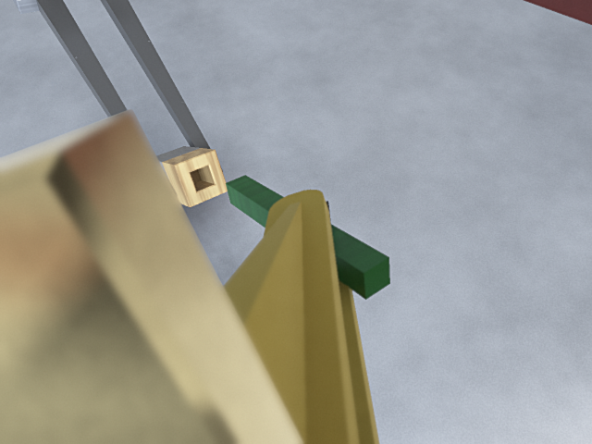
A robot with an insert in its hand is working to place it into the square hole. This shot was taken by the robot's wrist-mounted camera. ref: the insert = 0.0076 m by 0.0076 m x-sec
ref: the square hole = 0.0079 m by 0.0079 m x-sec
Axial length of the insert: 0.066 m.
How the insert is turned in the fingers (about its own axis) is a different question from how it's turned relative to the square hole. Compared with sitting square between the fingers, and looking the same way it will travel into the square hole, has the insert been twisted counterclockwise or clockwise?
clockwise
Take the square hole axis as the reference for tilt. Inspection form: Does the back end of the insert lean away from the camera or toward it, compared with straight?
The back end leans 5° away from the camera.
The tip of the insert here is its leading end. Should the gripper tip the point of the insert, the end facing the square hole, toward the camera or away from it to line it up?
Away from it
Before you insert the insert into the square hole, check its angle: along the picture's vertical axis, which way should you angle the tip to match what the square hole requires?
Down
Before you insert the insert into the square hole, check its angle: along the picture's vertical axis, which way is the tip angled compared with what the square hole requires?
Up
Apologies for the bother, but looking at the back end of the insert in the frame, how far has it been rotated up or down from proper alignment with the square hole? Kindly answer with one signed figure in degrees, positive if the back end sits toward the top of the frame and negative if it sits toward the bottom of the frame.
-10°
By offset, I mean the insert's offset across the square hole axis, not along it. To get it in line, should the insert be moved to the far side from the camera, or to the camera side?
To the camera side, 2 mm.
